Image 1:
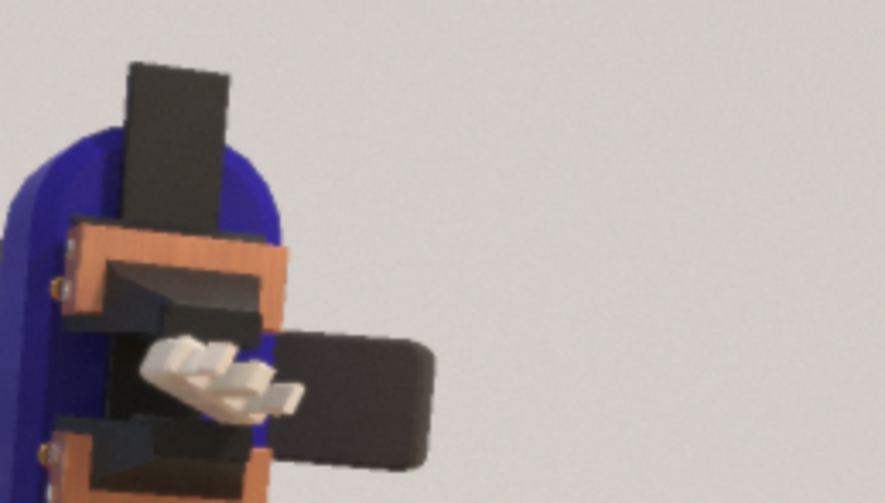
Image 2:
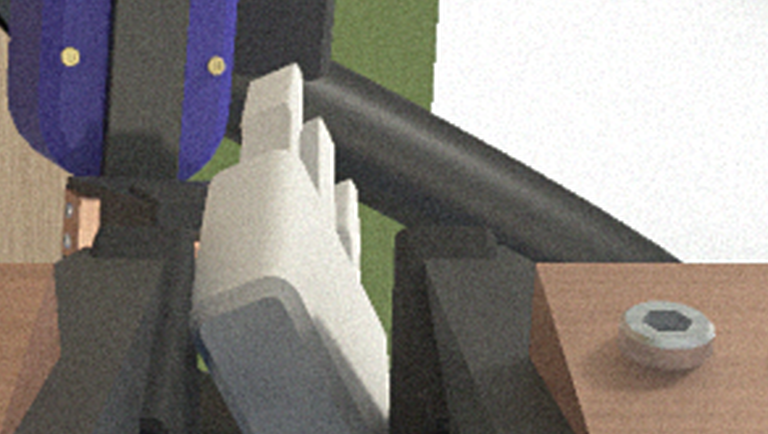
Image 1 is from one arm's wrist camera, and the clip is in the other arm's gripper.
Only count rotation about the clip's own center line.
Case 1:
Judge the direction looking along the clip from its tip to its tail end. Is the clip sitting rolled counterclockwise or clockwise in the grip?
Clockwise
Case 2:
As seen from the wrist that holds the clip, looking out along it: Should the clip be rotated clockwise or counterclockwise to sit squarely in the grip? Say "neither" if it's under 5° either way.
Clockwise
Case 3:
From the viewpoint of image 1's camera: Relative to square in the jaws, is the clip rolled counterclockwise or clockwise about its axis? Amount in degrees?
24° clockwise
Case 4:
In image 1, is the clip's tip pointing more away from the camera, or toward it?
Toward
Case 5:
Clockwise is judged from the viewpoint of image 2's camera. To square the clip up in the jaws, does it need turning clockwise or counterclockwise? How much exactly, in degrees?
24° clockwise
